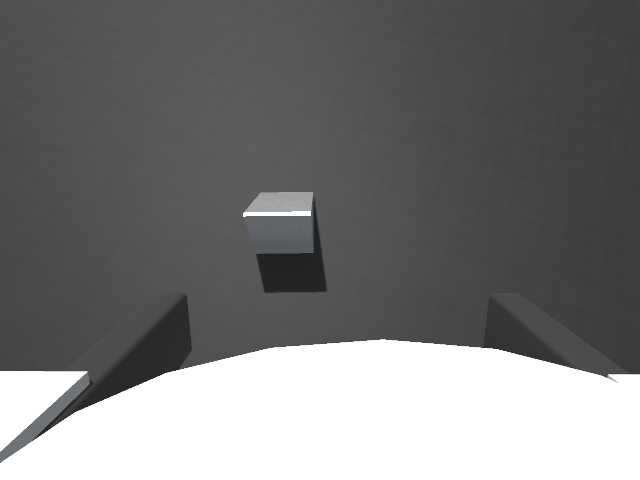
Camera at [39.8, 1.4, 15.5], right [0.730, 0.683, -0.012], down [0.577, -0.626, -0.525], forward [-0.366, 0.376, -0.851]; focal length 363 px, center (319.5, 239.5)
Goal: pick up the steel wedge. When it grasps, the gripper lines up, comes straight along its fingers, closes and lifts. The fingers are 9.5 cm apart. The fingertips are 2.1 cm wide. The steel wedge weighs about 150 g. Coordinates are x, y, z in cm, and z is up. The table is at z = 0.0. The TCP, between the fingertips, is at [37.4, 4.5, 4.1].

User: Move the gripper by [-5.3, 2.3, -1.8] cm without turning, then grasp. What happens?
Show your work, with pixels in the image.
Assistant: Open fingertips: [175, 220] and [389, 220]
Their height above the table: 2.3 cm
Way in: clear.
The fingers overlap it by 0.9 cm from their tips.
Width at the pads: 2.7 cm
Once gripped, the pads press on it head-on.
Weight: about 150 g
Center of mass: [283, 218]
The pads can hold that.
Answer: It's held firmly, and lifts cleanly.

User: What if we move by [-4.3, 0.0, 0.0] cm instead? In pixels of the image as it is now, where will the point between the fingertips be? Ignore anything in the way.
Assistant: [248, 244]

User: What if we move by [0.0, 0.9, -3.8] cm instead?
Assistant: [348, 336]

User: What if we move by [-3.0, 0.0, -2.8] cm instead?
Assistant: [280, 296]

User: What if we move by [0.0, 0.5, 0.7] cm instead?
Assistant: [347, 303]

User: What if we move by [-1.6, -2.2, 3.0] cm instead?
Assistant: [232, 304]
